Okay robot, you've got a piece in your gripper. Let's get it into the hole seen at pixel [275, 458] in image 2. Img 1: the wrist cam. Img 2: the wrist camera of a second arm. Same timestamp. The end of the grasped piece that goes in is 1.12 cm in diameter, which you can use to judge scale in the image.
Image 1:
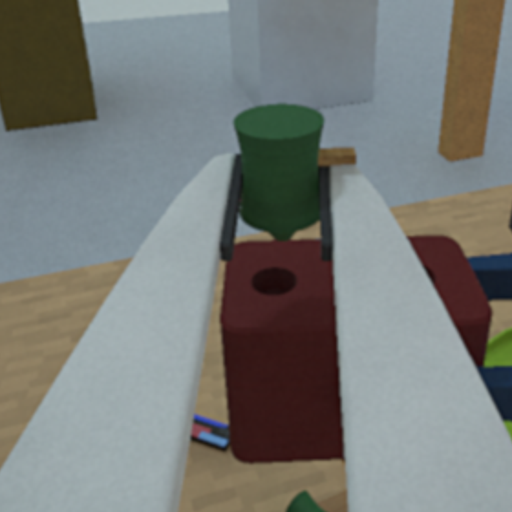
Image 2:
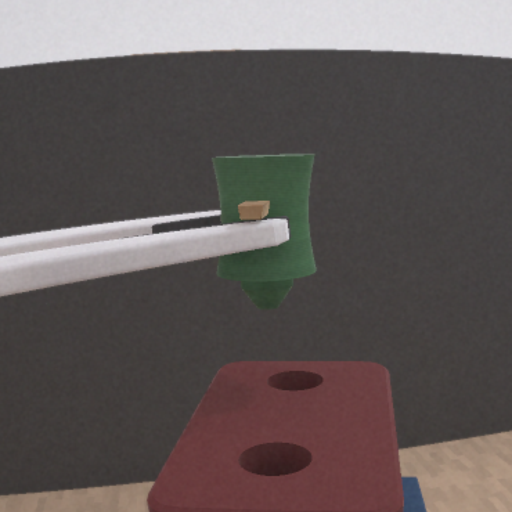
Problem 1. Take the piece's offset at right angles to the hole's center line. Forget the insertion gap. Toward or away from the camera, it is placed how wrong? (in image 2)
Too far away from the camera
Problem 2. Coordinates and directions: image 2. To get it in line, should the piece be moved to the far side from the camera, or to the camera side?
To the camera side, 36.1 mm.
